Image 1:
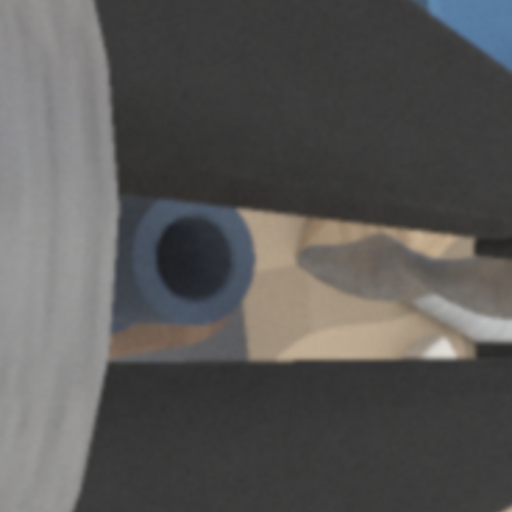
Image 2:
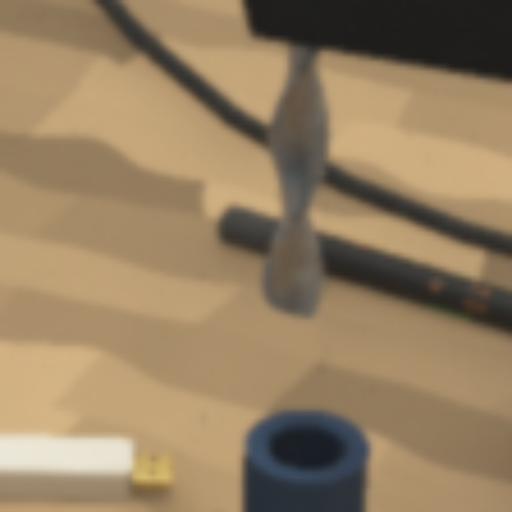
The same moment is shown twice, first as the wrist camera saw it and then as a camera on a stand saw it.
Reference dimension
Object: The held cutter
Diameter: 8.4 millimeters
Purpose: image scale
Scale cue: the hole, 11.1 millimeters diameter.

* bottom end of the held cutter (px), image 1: x=322, y=259

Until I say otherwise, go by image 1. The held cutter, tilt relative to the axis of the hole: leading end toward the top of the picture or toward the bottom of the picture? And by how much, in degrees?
up, 5.2°

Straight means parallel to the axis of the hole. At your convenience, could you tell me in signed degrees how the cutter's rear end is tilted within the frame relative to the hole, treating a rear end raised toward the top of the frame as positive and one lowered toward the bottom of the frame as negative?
-5.2°
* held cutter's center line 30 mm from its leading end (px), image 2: x=300, y=101

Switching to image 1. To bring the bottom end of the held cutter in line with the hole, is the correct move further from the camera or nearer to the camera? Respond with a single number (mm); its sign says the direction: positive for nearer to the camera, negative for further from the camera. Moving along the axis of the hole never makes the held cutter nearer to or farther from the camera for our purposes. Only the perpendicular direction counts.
4.0

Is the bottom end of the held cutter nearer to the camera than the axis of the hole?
no
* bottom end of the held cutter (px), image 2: x=290, y=307
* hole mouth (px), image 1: x=196, y=257
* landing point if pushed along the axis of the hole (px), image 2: x=284, y=434
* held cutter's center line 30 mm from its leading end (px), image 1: x=498, y=281
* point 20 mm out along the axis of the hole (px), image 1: x=289, y=256
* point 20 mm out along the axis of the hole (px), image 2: x=313, y=325
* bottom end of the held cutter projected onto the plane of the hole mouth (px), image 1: x=223, y=260
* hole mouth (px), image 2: x=306, y=445

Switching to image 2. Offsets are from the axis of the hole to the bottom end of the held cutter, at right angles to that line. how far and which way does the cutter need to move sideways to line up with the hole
3.3 mm right

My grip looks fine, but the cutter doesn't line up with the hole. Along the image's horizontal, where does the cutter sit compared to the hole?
To the left of it.

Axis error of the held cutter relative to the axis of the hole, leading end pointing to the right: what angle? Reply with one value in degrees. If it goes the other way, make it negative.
0.0
